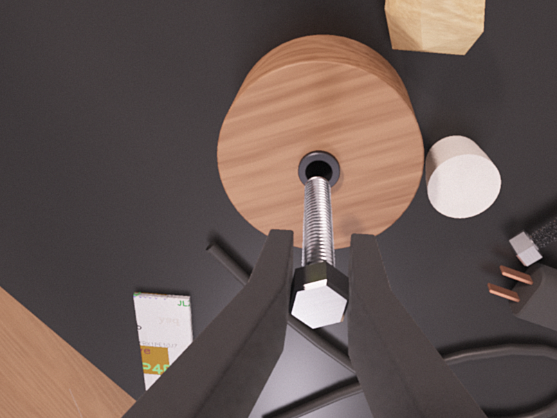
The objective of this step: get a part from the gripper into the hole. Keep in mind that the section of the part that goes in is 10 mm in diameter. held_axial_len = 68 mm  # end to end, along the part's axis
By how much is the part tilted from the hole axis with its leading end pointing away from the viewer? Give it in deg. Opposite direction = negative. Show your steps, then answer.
Leading end at (317, 187)
50 mm back along its center line: (318, 267)
If it were straight, that would be at (311, 265)
The difference has a component of 2.0 px away from the viewer
At about 2.71 px/mm, that's 2.0 / 2.71 = 0.7 mm
Its rear end leans asin(0.7 / 50) = 1° that way, so its leading end points toward the viewer
So: -1
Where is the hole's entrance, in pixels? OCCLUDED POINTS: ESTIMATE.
(318, 172)
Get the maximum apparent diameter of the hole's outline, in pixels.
28
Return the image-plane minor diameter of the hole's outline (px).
25
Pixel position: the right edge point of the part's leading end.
(330, 188)
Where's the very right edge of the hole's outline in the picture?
(332, 173)
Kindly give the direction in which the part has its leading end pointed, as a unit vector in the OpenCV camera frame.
[0.01, -0.54, 0.84]
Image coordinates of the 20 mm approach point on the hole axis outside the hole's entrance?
(317, 196)
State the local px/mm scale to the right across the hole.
2.5
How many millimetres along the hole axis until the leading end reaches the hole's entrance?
16.9 mm
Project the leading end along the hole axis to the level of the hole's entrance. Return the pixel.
(318, 168)
